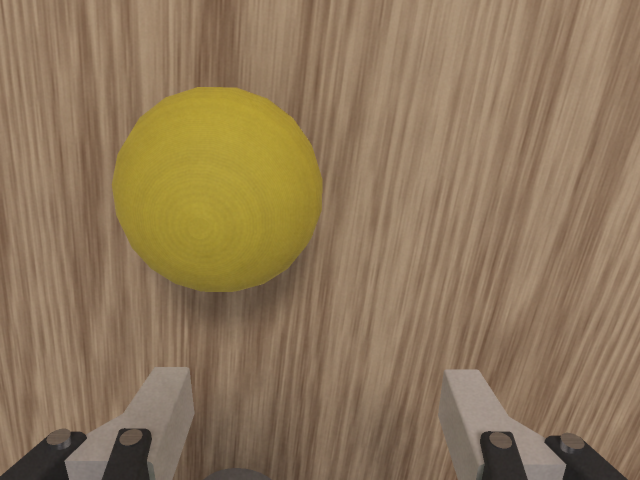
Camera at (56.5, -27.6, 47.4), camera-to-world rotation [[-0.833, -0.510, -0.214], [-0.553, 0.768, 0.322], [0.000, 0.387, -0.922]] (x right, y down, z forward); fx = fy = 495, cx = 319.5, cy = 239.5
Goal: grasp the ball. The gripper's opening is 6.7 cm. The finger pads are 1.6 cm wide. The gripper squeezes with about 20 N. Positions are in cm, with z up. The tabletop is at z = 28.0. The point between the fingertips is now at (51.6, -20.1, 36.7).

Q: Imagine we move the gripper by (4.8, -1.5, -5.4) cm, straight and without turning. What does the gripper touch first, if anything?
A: The ball
